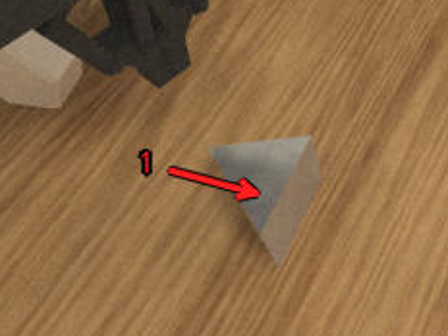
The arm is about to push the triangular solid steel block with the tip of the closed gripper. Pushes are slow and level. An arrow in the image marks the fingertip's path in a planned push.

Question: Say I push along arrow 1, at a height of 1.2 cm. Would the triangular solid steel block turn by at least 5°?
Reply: Yes
